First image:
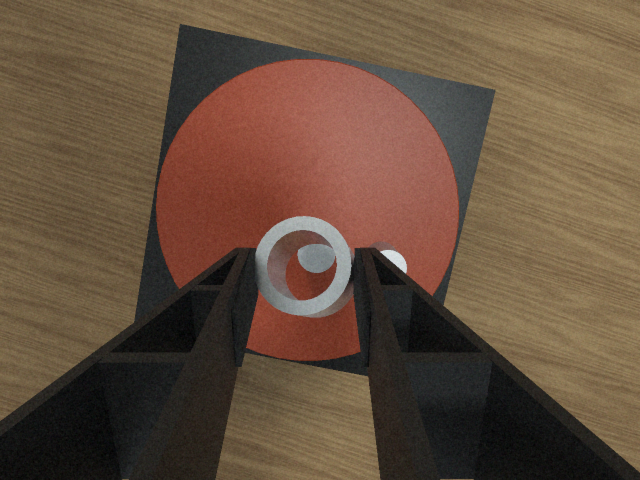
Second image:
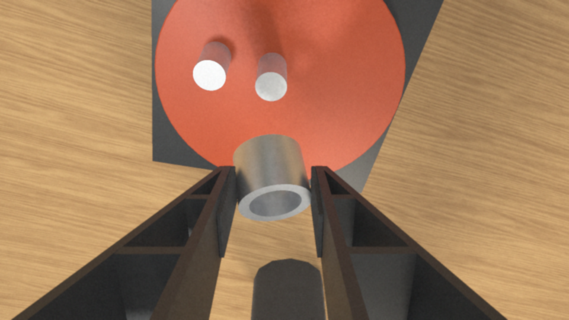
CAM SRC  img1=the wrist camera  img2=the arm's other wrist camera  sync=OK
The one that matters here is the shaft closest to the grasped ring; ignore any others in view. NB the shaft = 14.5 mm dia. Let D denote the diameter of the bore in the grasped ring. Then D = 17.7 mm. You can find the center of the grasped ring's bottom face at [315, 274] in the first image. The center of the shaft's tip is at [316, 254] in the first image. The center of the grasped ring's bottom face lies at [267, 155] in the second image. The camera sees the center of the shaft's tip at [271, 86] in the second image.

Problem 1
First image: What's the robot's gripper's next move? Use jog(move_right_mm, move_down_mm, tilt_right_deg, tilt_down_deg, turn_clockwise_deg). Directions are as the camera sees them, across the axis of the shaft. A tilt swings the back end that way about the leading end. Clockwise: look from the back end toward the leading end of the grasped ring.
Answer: jog(0.0, 2.7, 9, 18, 0)
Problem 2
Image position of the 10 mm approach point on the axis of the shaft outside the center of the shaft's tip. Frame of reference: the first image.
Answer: [316, 259]
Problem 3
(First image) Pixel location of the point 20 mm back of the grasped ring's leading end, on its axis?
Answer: [301, 264]
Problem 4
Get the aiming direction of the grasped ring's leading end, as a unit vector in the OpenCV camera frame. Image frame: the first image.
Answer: [0.16, 0.18, 0.97]
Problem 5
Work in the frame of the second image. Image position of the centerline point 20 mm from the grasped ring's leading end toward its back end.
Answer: [275, 203]
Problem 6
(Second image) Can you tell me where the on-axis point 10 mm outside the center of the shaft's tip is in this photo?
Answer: [270, 97]
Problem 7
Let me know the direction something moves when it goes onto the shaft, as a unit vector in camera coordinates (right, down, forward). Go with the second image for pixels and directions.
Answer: [0.00, -0.60, 0.80]
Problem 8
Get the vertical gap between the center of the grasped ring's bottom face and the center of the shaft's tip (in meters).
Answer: 0.0492 m
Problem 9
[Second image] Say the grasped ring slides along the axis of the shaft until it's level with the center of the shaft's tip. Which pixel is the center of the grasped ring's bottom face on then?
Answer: [271, 92]
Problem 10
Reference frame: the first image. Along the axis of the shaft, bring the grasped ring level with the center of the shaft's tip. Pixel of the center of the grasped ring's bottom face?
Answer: [316, 247]
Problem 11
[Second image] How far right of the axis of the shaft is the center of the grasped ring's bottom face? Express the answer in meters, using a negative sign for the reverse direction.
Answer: +0.0002
